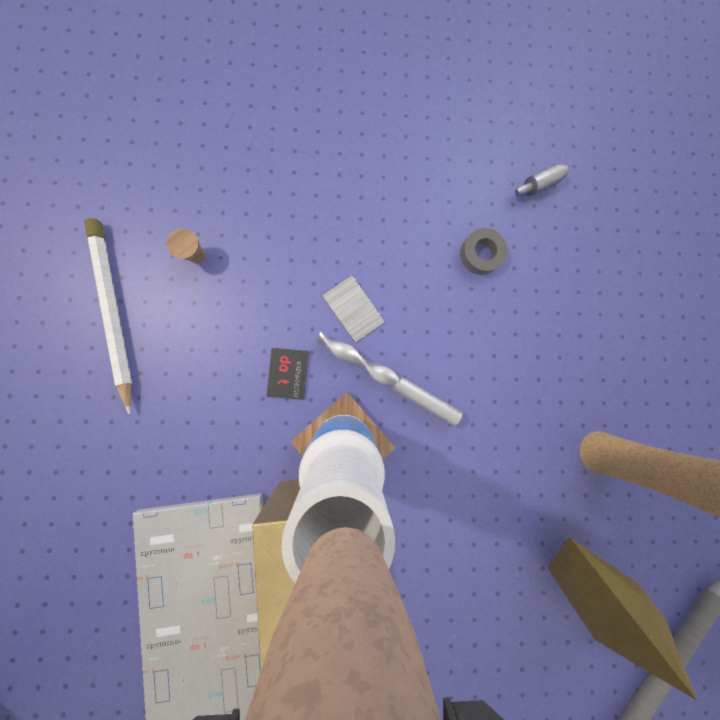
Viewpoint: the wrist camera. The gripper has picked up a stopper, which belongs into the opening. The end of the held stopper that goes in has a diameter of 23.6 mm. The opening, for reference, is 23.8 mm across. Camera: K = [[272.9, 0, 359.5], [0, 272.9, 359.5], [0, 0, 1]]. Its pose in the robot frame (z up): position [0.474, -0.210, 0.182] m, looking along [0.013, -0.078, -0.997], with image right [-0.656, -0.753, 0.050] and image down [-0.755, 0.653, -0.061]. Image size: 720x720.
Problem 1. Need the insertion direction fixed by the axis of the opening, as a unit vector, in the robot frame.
[0.00, 0.00, -1.00]

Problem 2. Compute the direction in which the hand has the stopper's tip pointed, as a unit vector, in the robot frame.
[0.00, 0.00, -1.00]

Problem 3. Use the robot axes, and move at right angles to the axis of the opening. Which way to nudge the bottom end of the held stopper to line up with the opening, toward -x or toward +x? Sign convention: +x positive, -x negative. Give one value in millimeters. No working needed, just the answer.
2

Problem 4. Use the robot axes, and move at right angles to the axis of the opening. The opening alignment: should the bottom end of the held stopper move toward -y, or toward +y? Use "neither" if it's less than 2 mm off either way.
neither

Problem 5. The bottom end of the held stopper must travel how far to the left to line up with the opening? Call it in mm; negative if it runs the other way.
2

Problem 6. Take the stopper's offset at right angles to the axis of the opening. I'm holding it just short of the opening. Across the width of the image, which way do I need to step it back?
To the left.

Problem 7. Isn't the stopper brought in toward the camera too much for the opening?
No

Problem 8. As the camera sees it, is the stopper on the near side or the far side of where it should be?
the far side

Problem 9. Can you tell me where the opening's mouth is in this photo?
(339, 543)

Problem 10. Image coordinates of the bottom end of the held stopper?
(344, 568)

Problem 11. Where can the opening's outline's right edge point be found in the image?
(384, 543)

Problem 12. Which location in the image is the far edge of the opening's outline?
(337, 591)

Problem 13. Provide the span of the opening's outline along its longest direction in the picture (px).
96 px

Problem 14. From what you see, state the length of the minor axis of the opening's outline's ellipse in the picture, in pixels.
91 px

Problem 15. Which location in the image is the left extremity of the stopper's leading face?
(304, 569)

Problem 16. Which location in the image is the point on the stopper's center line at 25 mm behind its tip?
(343, 695)

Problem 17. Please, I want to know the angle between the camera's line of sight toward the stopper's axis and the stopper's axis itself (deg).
34°

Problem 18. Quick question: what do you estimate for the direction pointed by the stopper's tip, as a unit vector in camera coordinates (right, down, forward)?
[-0.05, 0.06, 1.00]

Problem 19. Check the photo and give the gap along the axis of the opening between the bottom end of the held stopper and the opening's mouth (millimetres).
8 mm

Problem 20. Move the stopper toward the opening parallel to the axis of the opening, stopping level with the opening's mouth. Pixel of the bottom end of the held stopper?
(344, 548)

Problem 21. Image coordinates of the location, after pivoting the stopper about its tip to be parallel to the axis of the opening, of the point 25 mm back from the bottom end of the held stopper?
(343, 694)

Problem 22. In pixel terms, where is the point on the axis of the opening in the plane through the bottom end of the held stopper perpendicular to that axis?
(338, 563)
